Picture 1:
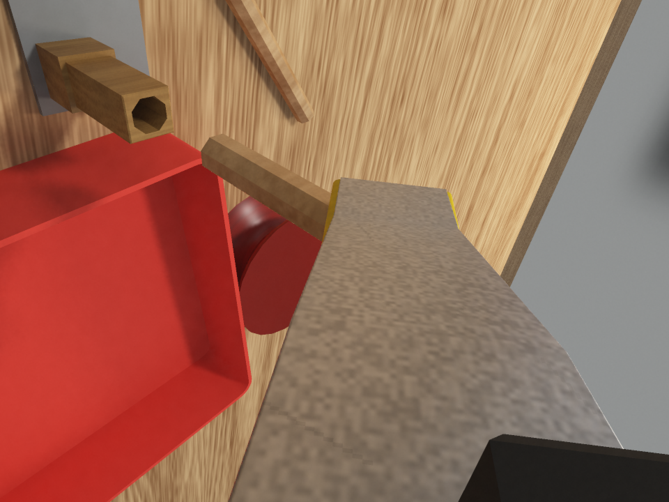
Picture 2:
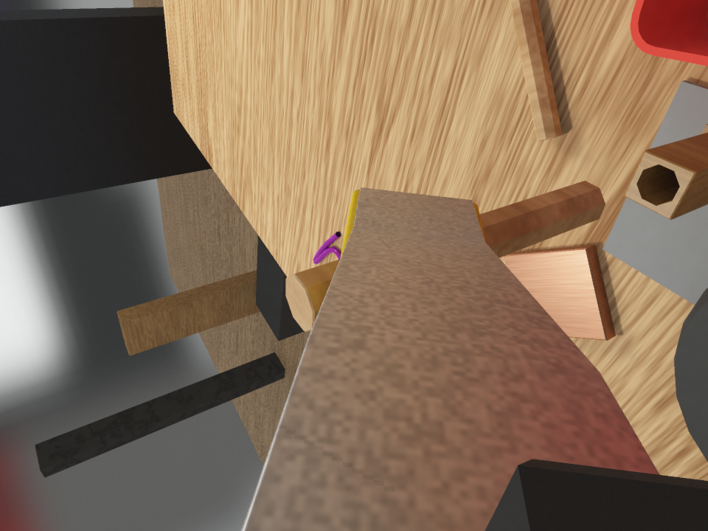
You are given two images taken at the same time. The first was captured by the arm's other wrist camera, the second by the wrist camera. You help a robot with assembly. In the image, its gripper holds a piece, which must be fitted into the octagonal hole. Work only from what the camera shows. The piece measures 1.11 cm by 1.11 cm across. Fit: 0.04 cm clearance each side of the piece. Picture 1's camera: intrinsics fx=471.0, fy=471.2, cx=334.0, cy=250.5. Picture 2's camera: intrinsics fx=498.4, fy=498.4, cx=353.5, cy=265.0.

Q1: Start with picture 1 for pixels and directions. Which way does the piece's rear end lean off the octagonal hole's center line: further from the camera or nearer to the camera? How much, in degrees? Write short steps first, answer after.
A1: Tip at (217, 152)
30 mm back along its center line: (285, 193)
If it were straight, that would be at (285, 193)
The difference has a component of 0.6 px nearer to the camera
At about 2.41 px/mm, that's 0.6 / 2.41 = 0.2 mm
Its rear end leans asin(0.2 / 30) = 0° that way
So: 0 deg

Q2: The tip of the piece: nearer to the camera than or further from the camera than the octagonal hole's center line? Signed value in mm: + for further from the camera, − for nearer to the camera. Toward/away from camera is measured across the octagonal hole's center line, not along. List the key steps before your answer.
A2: Picture 1: tip at (217, 152), octagonal hole at (149, 115)
Picture 2: tip at (585, 202), octagonal hole at (657, 185)
Let g be the gap along the axis, d the offset away from picture 1's camera, and s the offset downward in picture 1
s ≈ -0.7 mm
In picture 1 it looks 20.5 mm out along the axis: 0.56 g + 0.83 d = 20.5
In picture 2 it looks -2.2 mm across the axis (down is positive): -1.0 d - 0.04 s = -2.2
Solving: g = 33.3 mm, d = 2.2 mm
So: 2.2
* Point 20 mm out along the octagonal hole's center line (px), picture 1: (184, 136)
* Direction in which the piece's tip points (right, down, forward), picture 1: [-0.73, -0.46, 0.51]
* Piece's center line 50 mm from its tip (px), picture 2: (450, 249)
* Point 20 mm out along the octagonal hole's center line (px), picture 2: (619, 198)
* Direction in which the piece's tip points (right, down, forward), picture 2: [0.83, -0.28, 0.48]
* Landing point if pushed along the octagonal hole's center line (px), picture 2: (652, 179)
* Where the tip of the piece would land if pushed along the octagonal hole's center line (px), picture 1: (156, 116)

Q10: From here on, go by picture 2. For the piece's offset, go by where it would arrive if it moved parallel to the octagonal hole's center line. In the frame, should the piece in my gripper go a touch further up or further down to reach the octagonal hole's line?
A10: down

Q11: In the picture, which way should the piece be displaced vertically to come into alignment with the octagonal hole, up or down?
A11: Down
